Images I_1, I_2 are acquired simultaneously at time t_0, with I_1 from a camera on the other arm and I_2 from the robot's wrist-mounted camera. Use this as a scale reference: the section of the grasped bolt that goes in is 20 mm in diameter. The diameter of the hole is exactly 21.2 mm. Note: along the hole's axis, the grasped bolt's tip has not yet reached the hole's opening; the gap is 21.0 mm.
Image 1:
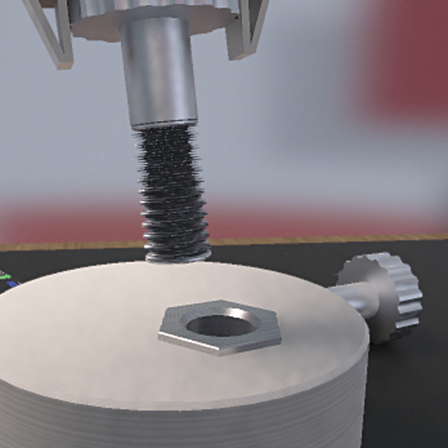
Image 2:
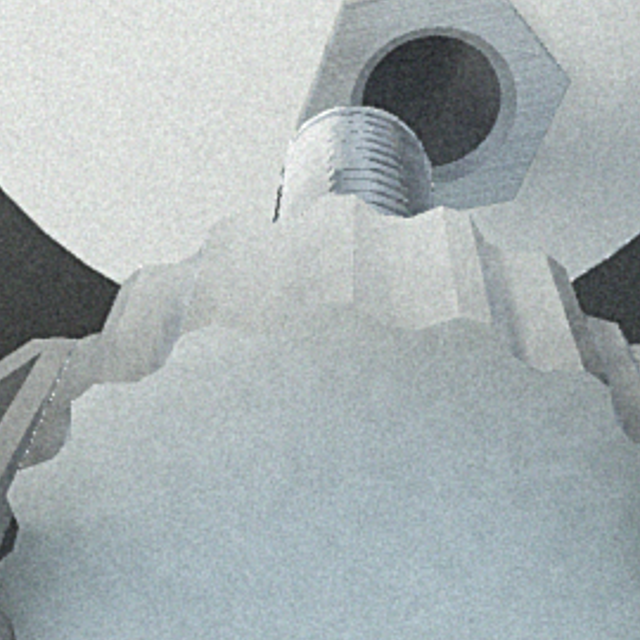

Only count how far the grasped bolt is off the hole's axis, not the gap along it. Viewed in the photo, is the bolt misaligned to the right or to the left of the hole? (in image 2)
Left
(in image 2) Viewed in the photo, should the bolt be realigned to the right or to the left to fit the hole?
Right
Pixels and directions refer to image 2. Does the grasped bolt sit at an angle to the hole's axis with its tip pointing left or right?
Right
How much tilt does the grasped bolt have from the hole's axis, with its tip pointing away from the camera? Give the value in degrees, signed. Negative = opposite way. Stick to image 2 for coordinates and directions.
+6
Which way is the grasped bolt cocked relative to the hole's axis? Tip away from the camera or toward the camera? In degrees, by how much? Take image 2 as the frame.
Away, 6 degrees
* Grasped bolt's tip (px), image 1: [179, 258]
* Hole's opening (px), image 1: [220, 321]
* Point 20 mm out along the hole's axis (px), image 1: [222, 258]
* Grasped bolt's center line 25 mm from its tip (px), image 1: [169, 173]
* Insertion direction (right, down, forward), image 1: [-0.03, 0.98, 0.19]
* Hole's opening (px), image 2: [433, 108]
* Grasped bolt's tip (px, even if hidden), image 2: [356, 174]
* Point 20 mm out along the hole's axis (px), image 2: [456, 165]
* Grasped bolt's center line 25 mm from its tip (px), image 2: [355, 255]
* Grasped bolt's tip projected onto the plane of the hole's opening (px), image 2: [342, 113]
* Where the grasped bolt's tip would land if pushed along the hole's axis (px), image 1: [178, 325]
